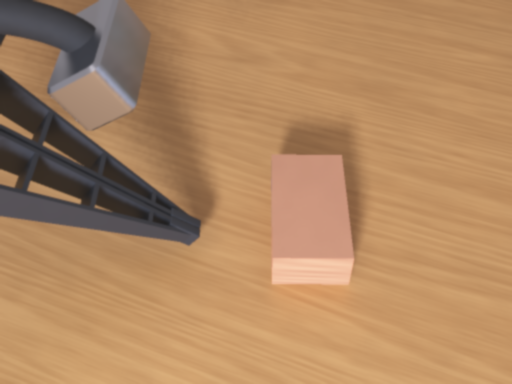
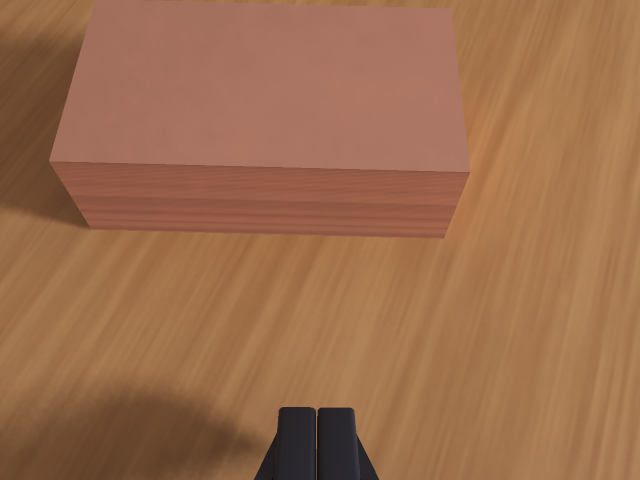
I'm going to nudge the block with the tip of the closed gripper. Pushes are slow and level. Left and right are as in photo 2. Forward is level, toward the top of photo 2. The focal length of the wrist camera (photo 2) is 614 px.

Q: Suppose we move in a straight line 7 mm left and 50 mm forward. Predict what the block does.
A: It slides along with almost no turn.
